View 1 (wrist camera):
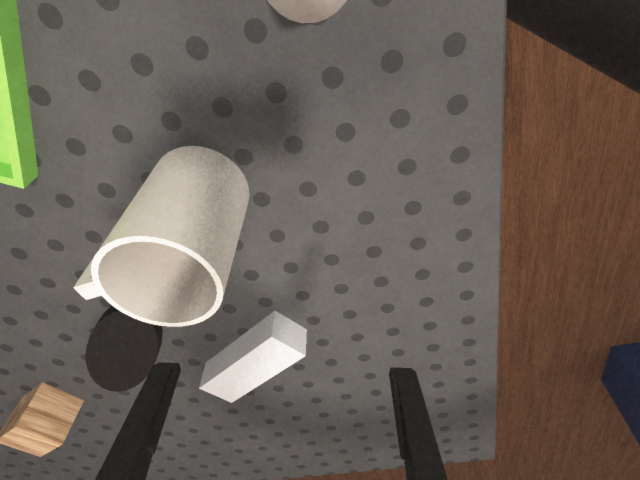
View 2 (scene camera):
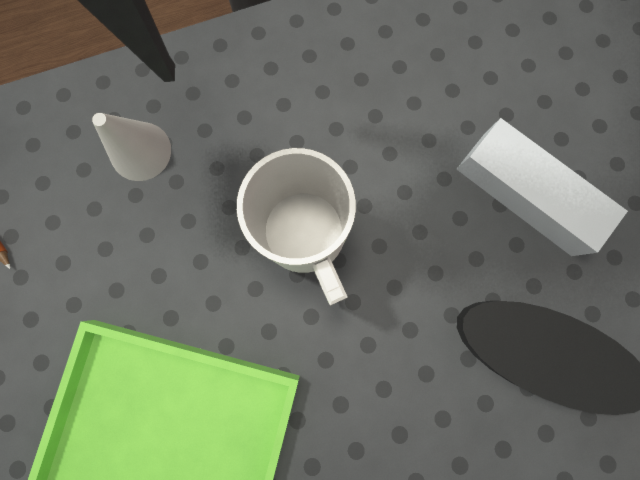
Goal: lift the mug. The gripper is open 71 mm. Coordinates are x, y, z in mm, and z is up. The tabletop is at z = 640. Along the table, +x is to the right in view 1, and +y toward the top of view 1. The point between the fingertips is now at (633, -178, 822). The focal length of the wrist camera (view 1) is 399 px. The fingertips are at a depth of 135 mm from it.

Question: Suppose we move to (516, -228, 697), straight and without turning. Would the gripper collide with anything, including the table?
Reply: Yes

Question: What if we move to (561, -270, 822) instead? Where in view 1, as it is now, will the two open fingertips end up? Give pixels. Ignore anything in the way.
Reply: (74, 473) and (220, 476)

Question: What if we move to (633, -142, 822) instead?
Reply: (151, 291) and (403, 297)

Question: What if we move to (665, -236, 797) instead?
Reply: (288, 391) and (436, 394)

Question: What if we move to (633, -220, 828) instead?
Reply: (199, 442) and (379, 446)

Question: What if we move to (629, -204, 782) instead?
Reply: (207, 321) and (362, 325)

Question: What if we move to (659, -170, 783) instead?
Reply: (267, 271) and (444, 275)

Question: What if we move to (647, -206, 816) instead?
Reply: (234, 392) and (413, 396)
